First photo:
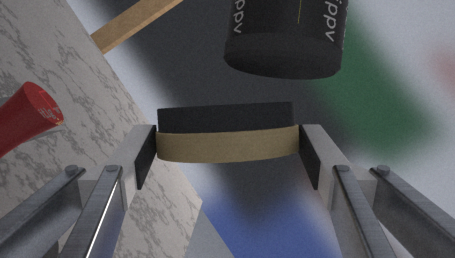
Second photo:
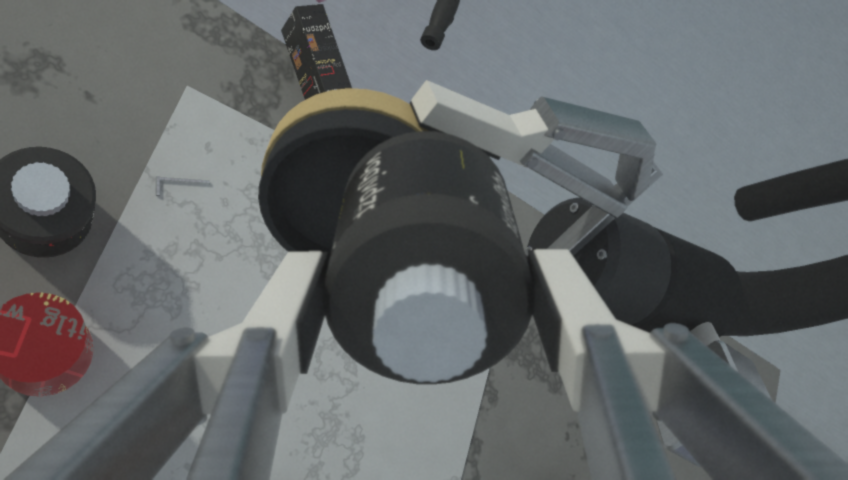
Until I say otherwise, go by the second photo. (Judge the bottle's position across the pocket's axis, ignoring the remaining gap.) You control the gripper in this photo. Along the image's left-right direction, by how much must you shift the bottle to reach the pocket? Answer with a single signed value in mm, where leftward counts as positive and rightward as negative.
+24.8 mm
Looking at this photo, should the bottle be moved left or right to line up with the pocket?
It should be moved left.
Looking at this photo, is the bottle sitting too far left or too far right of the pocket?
It's sitting too far right.
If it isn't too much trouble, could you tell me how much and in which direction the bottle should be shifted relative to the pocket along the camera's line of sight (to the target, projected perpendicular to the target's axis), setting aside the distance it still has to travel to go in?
16.9 mm away from the camera
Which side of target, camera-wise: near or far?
Near.
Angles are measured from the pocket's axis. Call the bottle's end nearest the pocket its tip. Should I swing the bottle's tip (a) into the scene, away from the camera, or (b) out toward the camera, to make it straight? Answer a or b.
b
